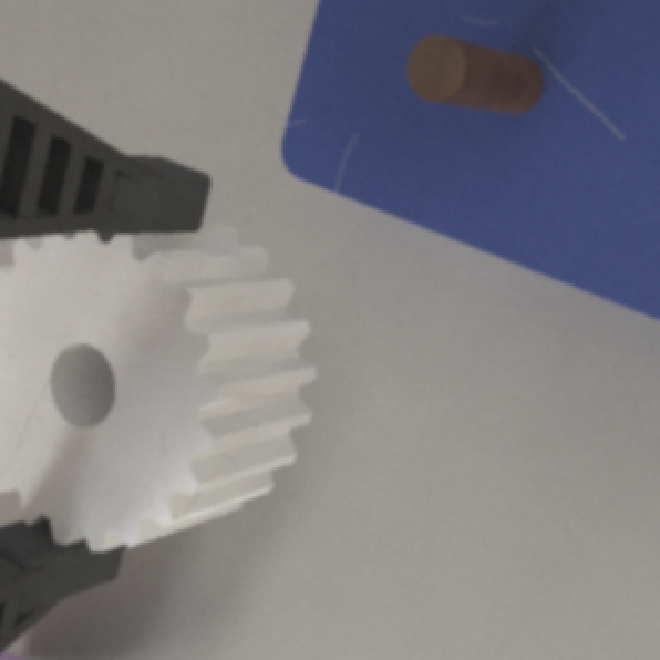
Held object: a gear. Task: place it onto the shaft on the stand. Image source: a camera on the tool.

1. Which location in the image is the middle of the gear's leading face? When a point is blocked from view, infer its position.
[191, 366]
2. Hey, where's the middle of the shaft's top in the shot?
[435, 68]
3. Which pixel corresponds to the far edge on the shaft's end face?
[406, 70]
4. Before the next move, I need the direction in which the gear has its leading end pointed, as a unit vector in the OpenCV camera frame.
[0.39, -0.04, 0.92]
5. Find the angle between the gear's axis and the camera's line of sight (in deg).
41
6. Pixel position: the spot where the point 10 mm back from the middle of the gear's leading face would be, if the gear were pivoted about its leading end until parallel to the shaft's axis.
[129, 377]
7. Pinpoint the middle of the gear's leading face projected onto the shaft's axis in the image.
[369, 54]
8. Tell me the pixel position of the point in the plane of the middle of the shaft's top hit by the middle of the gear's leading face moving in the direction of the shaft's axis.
[267, 352]
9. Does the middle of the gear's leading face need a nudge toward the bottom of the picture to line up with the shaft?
No
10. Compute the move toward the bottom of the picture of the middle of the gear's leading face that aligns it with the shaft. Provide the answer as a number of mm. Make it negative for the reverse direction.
-34.9
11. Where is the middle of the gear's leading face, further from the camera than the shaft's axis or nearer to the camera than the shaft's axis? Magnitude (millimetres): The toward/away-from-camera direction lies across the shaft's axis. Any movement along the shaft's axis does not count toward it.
25.5 mm further
